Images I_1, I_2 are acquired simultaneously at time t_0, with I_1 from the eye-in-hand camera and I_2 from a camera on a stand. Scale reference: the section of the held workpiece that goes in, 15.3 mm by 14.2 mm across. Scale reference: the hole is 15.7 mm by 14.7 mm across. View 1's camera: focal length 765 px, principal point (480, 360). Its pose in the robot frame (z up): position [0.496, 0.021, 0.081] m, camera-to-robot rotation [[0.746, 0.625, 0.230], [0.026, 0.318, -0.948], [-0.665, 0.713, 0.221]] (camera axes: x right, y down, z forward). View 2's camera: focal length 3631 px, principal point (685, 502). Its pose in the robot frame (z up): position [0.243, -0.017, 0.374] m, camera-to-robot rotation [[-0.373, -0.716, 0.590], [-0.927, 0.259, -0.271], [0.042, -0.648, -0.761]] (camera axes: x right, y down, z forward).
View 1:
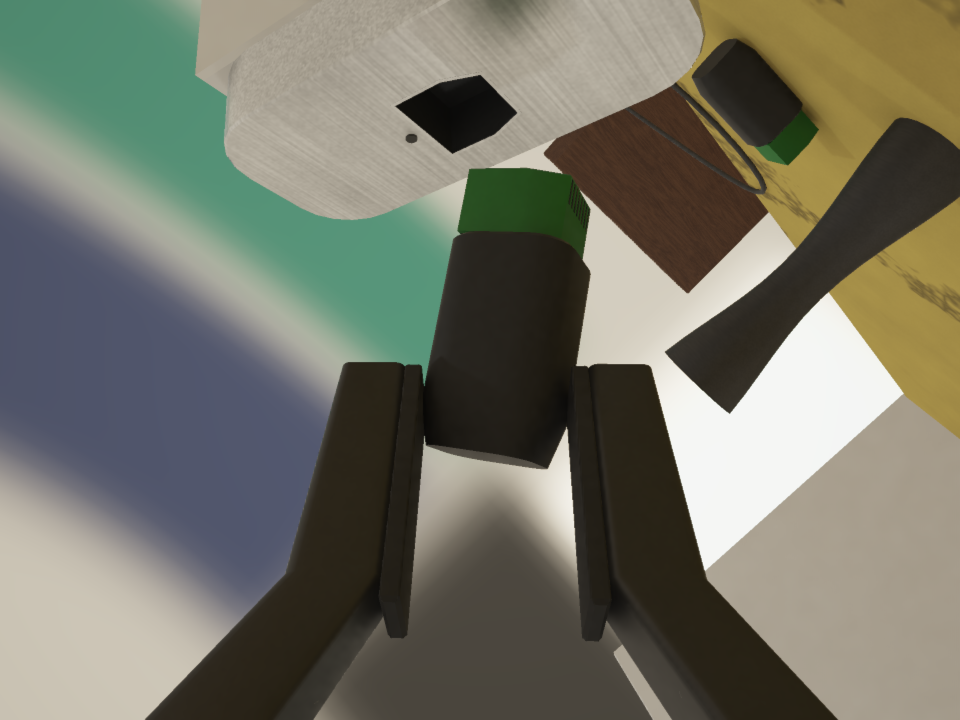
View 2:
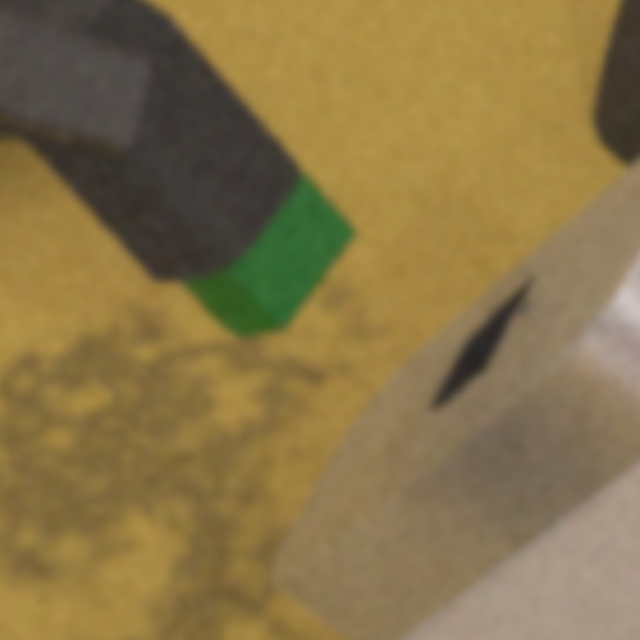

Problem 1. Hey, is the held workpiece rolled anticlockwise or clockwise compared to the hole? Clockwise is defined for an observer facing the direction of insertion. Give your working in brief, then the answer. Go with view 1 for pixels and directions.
Across its tip, its midline runs from (489, 191) to (581, 191)
Matched to the hole, that would run from (493, 196) to (578, 187)
So it's rolled about 12° clockwise
=> clockwise

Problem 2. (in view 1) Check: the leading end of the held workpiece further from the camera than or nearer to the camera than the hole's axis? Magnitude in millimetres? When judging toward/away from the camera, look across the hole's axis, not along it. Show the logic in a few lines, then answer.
View 1: tip at (534, 191), hole at (461, 113)
View 2: tip at (285, 289), hole at (478, 349)
Let g be the gap along the axis, d the offset away from view 1's camera, and s the offset to the right in view 1
s ≈ 10.1 mm
In view 1 it looks 11.4 mm out along the axis: 0.78 g + 0.62 d - 0.03 s = 11.4
In view 2 it looks 7.5 mm across the axis (down is positive): -0.98 d + 0.19 s = 7.5
Solving: g = 19.5 mm, d = -5.7 mm
=> nearer, 5.7 mm

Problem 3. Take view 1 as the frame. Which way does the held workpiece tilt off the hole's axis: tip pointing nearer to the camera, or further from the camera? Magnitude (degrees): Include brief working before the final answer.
If it were straight, the held workpiece would be seen about 57° from end-on
It's seen about 66° from end-on
Its rear end leans 66 - 57 = 9° further from the camera, so its tip points nearer to the camera
=> nearer, 9 degrees

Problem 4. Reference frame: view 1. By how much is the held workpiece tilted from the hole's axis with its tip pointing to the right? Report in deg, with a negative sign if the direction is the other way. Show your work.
Tip at (534, 191)
30 mm back along its center line: (498, 394)
If it were straight, that would be at (554, 388)
The difference has a component of 55.9 px to the left
At about 7.49 px/mm, that's 55.9 / 7.49 = 7.5 mm
Its rear end leans asin(7.5 / 30) = 14° that way, so its tip points to the right
=> 14
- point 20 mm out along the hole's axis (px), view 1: (468, 221)
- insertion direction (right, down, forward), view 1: [-0.06, -0.93, 0.35]
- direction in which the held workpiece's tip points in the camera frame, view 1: [0.18, -0.97, 0.19]
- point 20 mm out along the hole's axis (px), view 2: (333, 239)
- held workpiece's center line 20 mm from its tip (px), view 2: (169, 158)
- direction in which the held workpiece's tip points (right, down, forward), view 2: [0.58, 0.67, 0.46]
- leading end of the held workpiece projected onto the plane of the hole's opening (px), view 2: (425, 394)
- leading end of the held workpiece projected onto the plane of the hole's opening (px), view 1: (523, 82)

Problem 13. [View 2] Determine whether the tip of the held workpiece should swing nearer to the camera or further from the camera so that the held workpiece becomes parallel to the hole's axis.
nearer

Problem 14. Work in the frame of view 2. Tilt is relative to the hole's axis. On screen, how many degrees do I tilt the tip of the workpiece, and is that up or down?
11°, up

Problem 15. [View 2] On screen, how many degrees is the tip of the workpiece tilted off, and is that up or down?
11°, down

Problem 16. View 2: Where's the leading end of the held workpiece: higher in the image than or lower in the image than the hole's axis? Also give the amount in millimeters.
lower, 7.4 mm

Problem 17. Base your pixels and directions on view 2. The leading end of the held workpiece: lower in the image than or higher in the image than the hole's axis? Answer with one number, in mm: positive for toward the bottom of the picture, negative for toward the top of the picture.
7.4
